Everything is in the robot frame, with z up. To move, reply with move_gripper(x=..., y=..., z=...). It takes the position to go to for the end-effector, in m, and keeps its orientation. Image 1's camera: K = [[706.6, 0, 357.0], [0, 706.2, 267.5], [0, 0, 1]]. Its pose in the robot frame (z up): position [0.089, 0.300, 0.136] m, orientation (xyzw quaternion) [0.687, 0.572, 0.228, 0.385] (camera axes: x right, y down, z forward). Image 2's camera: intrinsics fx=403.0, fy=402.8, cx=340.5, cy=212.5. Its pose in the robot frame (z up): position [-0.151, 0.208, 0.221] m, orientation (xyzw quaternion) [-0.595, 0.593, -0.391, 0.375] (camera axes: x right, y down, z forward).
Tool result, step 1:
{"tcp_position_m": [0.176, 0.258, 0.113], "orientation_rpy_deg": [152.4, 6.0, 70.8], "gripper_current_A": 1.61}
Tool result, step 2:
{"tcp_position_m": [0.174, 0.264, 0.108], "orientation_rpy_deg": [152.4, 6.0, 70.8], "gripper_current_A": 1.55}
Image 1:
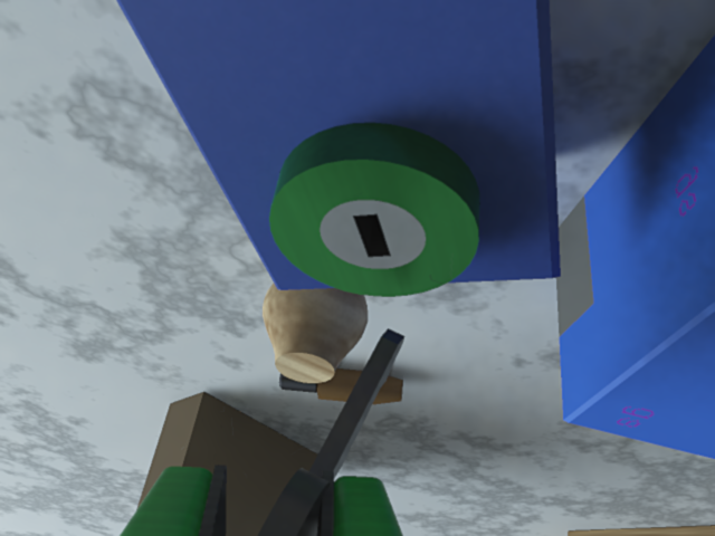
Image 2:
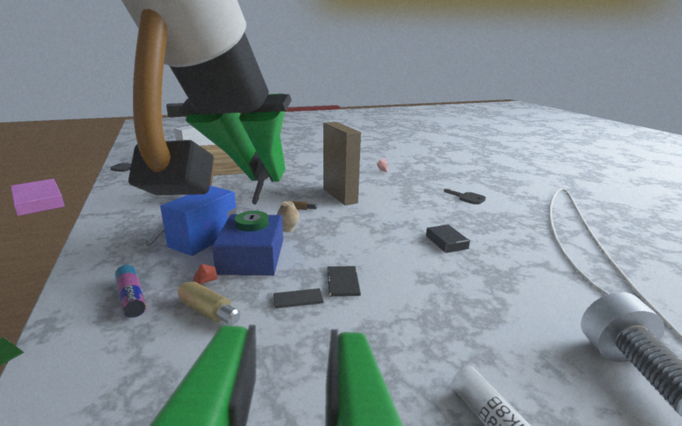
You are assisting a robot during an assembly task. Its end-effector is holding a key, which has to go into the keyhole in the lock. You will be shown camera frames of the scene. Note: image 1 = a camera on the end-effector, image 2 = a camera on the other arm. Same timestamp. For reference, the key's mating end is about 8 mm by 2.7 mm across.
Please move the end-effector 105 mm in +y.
move_gripper(x=0.174, y=0.369, z=0.108)
